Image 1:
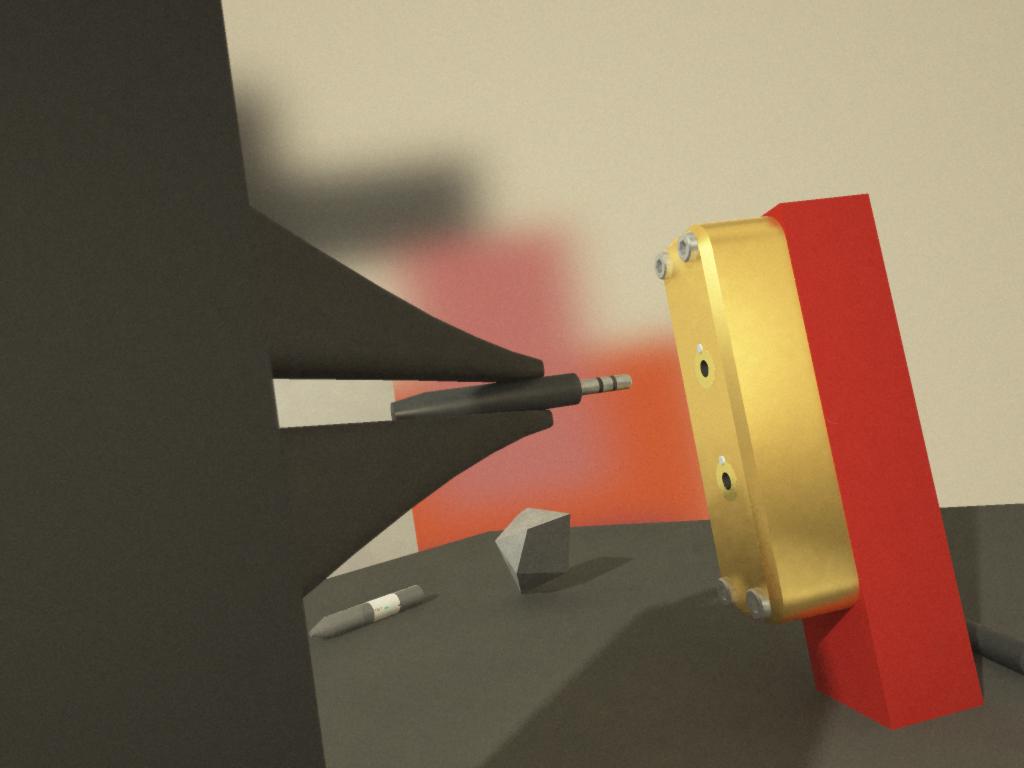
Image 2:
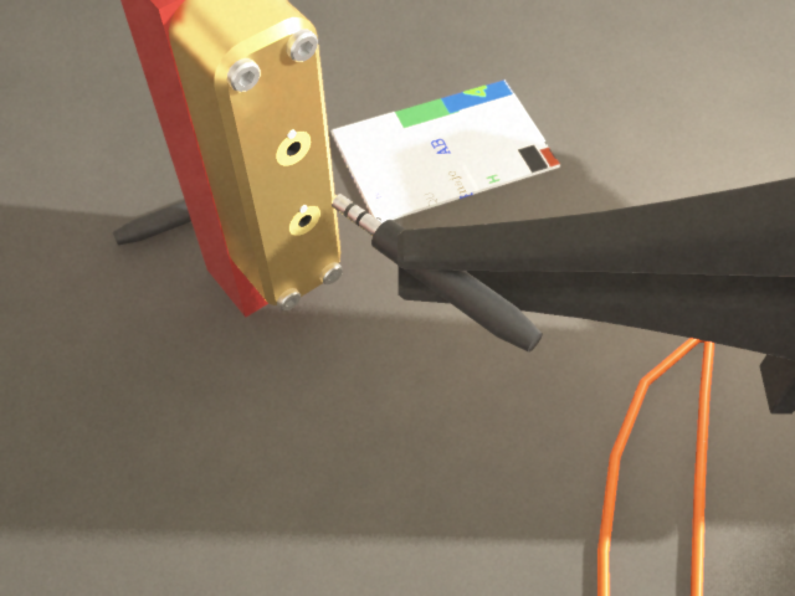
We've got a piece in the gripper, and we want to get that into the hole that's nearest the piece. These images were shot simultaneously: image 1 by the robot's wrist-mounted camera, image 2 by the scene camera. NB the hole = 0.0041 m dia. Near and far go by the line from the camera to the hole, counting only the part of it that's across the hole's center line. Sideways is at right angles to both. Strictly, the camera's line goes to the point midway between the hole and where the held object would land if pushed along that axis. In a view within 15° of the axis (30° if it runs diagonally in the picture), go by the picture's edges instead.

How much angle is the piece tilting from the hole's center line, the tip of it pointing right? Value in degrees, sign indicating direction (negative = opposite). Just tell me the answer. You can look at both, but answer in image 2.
-9
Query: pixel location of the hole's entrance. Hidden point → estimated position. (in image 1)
(704, 368)
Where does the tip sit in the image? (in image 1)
(629, 381)
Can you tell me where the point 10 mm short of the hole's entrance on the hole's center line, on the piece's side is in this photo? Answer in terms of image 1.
(664, 374)
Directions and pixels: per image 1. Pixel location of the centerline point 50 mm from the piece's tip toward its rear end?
(415, 411)
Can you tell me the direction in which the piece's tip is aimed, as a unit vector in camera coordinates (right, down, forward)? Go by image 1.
[0.93, -0.13, 0.35]
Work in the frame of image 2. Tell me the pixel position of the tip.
(335, 199)
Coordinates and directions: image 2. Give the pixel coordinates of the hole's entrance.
(293, 148)
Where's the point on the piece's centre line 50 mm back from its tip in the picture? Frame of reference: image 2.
(516, 329)
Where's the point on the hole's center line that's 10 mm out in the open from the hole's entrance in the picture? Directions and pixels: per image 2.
(318, 174)
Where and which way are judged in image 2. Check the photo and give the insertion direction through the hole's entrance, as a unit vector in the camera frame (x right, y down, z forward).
[-0.61, -0.65, 0.45]
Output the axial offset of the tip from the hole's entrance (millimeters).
18.2 mm
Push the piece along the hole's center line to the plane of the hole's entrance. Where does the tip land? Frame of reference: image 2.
(289, 151)
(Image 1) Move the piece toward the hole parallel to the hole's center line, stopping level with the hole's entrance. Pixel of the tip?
(702, 369)
